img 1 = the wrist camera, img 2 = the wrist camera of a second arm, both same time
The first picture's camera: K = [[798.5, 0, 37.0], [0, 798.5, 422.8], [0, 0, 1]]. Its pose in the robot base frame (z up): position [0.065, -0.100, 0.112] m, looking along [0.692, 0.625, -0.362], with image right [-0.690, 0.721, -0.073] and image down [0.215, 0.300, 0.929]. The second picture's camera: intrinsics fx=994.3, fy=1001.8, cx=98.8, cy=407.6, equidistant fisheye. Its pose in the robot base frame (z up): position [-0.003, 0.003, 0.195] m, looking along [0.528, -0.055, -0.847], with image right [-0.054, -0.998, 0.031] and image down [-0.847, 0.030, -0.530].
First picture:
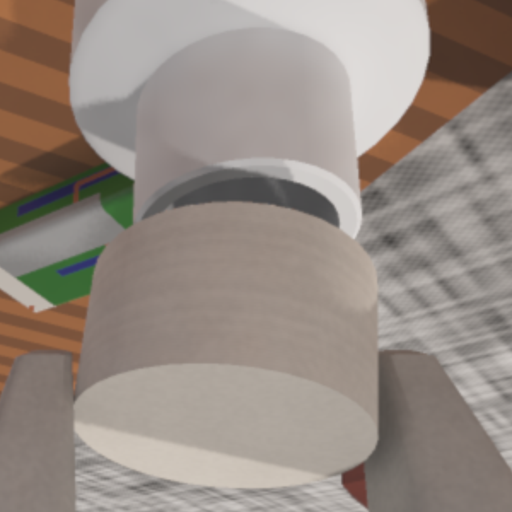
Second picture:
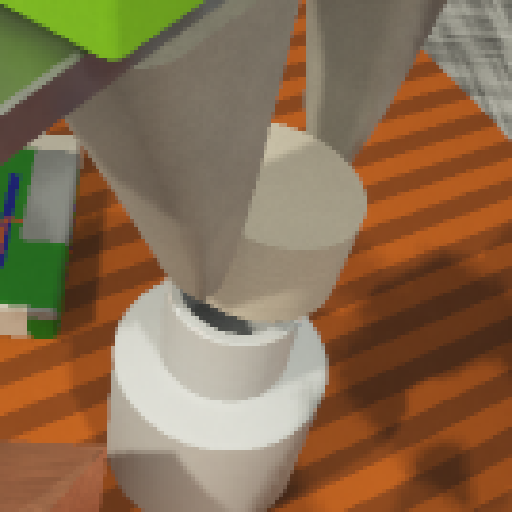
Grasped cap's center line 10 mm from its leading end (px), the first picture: x=222, y=369
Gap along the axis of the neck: 8 mm
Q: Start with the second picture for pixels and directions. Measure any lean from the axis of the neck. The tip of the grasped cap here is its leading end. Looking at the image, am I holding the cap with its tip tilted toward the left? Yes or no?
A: Yes
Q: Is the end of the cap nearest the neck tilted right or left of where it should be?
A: left
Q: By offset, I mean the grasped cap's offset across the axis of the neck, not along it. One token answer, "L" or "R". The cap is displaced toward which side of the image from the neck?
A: R
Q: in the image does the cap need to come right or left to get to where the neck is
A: left
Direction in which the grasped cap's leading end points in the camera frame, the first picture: [0.16, -0.91, 0.39]
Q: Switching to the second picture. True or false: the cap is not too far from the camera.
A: False
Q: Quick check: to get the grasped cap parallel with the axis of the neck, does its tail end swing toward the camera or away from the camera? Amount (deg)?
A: Toward, 4°
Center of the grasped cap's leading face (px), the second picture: x=252, y=255
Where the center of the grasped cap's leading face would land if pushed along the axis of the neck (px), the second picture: x=246, y=283
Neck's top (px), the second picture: x=237, y=287
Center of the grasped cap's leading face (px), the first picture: x=229, y=290
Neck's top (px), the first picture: x=243, y=236
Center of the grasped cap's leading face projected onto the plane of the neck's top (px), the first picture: x=228, y=231
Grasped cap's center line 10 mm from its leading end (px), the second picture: x=266, y=215
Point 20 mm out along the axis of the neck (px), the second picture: x=253, y=211
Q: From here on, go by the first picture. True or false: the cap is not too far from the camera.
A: True
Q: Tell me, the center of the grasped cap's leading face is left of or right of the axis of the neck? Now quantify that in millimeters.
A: Left, 2 mm
